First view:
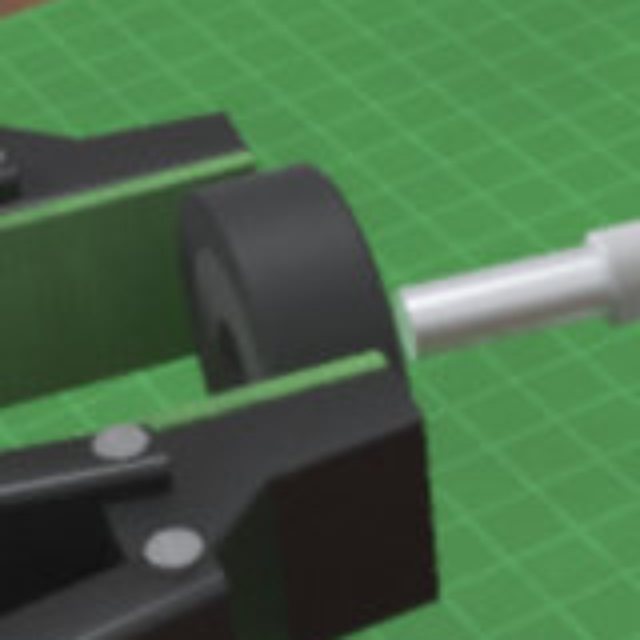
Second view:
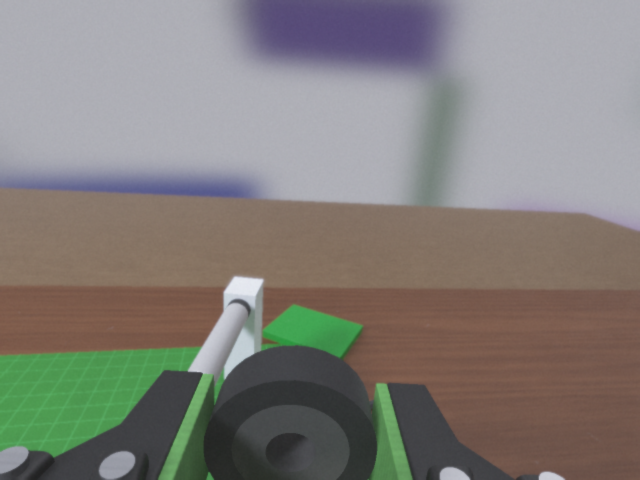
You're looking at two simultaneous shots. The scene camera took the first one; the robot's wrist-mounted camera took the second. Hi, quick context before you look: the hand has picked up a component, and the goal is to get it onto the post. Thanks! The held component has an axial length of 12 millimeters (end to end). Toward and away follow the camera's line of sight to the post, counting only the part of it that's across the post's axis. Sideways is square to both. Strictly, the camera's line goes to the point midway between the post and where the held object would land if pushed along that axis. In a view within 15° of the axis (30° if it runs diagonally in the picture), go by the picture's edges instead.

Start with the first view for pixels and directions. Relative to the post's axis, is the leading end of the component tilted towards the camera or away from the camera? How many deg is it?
4° away
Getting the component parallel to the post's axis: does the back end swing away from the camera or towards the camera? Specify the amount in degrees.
4° away
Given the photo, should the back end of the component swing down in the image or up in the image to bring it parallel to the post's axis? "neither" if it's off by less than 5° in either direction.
neither
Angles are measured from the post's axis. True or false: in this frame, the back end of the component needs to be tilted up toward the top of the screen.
True
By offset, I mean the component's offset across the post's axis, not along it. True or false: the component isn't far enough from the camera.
True
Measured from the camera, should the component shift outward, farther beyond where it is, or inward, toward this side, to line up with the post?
Outward
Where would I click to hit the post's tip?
x=405, y=326
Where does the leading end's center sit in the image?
x=354, y=334
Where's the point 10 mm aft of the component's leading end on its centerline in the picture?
x=254, y=362
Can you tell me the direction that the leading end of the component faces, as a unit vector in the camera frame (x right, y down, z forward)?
[0.95, -0.25, 0.19]
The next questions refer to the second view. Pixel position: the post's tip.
x=170, y=436
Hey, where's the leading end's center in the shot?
x=293, y=408
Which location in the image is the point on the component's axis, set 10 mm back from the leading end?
x=291, y=444
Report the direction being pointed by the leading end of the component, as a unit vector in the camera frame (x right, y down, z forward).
[-0.01, -0.32, 0.95]
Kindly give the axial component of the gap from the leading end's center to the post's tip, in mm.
13.2
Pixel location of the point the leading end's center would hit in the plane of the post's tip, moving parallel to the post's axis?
x=300, y=370
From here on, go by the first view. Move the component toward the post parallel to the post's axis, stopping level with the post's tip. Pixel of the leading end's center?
x=489, y=303
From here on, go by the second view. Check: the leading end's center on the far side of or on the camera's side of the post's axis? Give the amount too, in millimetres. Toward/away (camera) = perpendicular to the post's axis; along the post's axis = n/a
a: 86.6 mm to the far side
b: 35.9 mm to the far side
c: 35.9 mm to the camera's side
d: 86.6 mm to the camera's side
c
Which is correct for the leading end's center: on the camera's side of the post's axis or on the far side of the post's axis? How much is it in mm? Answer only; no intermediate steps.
35.9 mm to the camera's side
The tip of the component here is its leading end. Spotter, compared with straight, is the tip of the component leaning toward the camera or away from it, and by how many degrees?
Away from the camera, 2°
